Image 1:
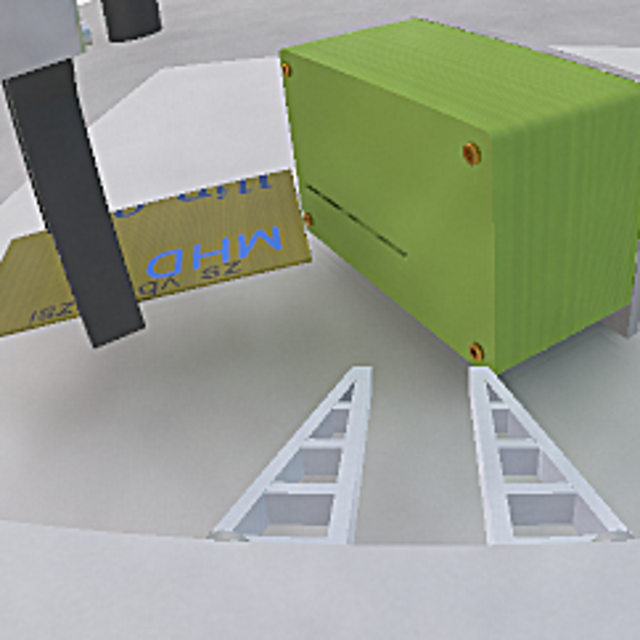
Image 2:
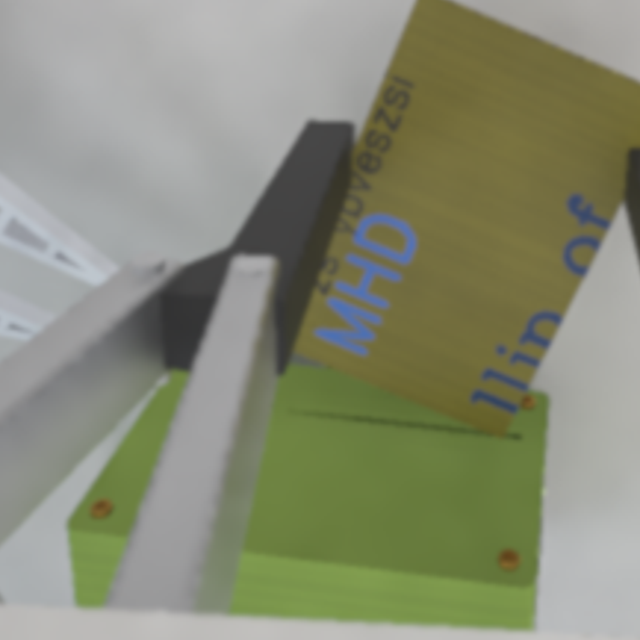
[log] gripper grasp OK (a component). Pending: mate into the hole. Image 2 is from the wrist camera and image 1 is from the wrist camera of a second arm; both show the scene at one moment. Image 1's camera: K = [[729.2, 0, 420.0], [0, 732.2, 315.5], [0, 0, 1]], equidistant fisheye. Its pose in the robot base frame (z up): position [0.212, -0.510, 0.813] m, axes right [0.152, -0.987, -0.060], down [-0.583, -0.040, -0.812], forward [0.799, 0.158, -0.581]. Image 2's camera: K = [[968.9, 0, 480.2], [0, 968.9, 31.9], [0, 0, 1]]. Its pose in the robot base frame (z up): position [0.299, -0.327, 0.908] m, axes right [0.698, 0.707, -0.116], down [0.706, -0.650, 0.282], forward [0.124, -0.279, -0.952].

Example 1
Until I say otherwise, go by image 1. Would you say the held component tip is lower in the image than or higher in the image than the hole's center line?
Higher
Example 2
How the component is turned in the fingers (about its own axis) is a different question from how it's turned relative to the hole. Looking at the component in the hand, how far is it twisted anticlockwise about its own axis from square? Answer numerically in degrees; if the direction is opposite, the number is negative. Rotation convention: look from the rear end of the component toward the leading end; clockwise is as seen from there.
-3
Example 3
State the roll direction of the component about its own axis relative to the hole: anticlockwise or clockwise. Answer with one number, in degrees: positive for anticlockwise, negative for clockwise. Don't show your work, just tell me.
+2
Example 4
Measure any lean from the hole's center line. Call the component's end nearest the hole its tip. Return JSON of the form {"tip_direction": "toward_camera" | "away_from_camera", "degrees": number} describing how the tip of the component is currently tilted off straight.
{"tip_direction": "toward_camera", "degrees": 19}
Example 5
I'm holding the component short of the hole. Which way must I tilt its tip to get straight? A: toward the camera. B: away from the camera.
B
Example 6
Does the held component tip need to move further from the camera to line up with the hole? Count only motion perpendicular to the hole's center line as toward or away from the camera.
Yes
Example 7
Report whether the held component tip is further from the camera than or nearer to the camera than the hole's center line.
Nearer
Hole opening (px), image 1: x=350, y=216
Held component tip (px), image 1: x=300, y=209
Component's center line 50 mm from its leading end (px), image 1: x=110, y=254
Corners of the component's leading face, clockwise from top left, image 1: x=291, y=170, x=311, y=255, x=312, y=258, x=292, y=173
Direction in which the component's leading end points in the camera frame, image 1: [0.97, -0.22, 0.14]
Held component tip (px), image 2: x=388, y=390
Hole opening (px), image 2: x=402, y=423
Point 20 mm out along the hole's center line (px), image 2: x=404, y=348
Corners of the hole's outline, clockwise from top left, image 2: x=291, y=408, x=518, y=434, x=518, y=439, x=288, y=413
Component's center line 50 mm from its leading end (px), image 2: x=477, y=197
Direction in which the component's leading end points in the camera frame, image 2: [-0.39, 0.88, 0.26]
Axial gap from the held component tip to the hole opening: 14.7 mm
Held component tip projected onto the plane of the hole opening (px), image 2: x=387, y=447
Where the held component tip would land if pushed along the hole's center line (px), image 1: x=351, y=191
